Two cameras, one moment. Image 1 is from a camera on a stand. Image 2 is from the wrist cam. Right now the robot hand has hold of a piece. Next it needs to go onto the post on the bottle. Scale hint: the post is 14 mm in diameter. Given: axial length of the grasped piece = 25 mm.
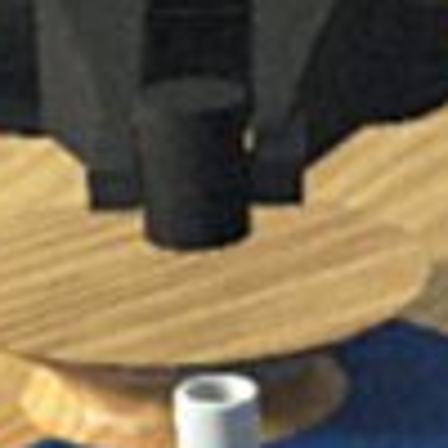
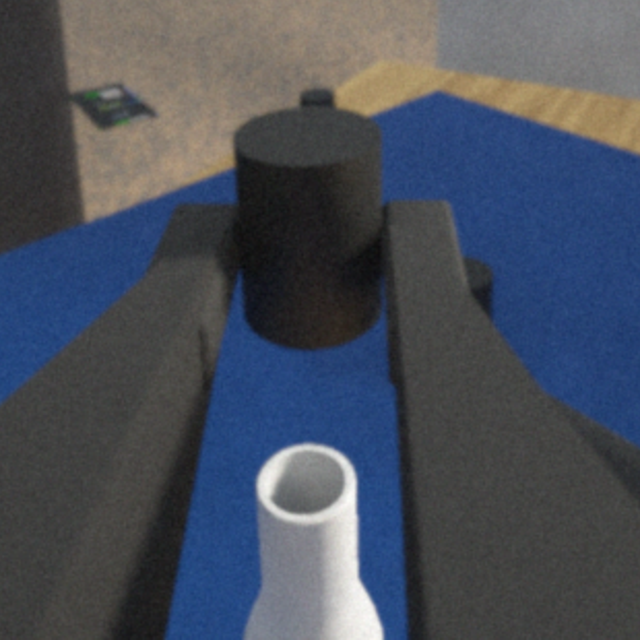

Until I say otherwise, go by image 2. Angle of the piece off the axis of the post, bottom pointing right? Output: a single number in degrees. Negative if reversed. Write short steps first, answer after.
Bottom at (313, 306)
20 mm back along its center line: (308, 168)
If it were straight, that would be at (308, 168)
The difference has a component of 0.0 px right
At about 7.94 px/mm, that's 0.0 / 7.94 = 0.0 mm
Its tail end leans asin(0.0 / 20) = 0° that way
So: 0
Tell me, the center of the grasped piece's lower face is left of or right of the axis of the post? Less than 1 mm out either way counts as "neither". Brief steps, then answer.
Bottom at (313, 306), post at (305, 481)
Gap along the axis ≈ 28.5 mm
Pushed straight on, it lands at (320, 481)
Its miss has a component of 14.3 px right
Scale that way ≈ 7.06 px/mm
Offset = 14.3 / 7.06 = 2.0 mm
So: Right
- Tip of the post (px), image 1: (217, 390)
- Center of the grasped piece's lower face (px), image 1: (198, 234)
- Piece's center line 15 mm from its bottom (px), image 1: (194, 150)
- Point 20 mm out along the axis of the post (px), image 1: (212, 281)
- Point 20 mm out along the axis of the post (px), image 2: (300, 361)
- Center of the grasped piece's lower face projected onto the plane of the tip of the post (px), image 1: (205, 391)
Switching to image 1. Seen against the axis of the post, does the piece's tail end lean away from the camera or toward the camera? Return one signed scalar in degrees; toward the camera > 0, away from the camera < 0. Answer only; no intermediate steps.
0
